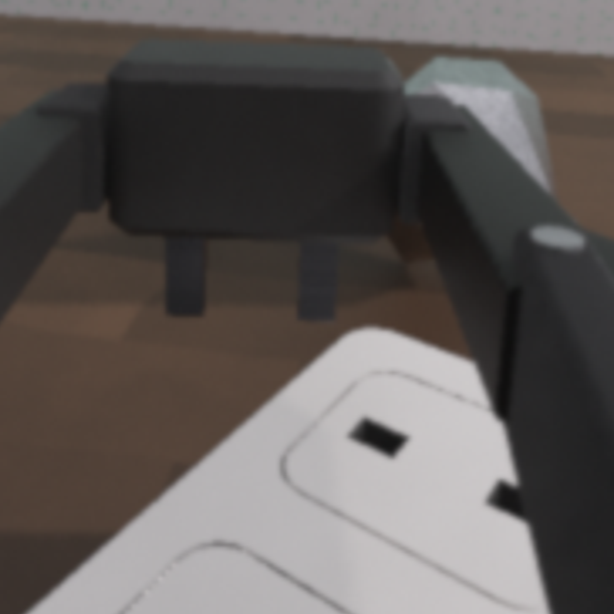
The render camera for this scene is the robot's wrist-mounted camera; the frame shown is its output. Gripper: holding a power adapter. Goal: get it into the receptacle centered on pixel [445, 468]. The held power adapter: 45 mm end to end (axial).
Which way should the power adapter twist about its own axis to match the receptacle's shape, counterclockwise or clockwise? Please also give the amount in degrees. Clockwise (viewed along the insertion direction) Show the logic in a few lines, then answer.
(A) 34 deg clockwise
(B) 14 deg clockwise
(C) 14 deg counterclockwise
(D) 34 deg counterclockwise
Across its leading end, its midline runs from (167, 311) to (334, 317)
Matched to the receptacle, that would run from (188, 289) to (321, 342)
So it's rolled about 34° counterclockwise
Answer: A
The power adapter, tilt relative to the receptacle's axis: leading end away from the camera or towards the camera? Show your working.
Leading end at (251, 314)
30 mm back along its center line: (255, 145)
If it were straight, that would be at (253, 147)
The difference has a component of 2.7 px away from the camera
At about 2.26 px/mm, that's 2.7 / 2.26 = 1.2 mm
Its tail end leans asin(1.2 / 30) = 2° that way, so its leading end points towards the camera
Answer: towards
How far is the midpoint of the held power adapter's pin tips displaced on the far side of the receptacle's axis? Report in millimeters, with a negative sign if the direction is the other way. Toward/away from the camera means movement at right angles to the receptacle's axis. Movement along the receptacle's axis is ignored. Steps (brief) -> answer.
Leading end at (251, 314), receptacle at (445, 468)
Gap along the axis ≈ 9.7 mm
Pushed straight in, it lands at (250, 364)
Its miss has a component of 86.1 px away from the camera
Scale that way ≈ 4.14 px/mm
Offset = 86.1 / 4.14 = 20.8 mm
Answer: 20.8
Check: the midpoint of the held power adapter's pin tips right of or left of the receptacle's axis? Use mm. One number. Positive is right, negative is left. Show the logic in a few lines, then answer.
Leading end at (251, 314), receptacle at (445, 468)
Gap along the axis ≈ 9.7 mm
Pushed straight in, it lands at (250, 364)
Its miss has a component of 198.6 px left
Scale that way ≈ 6.33 px/mm
Offset = 198.6 / 6.33 = 31.4 mm
Answer: -31.4
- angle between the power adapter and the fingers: 90 deg
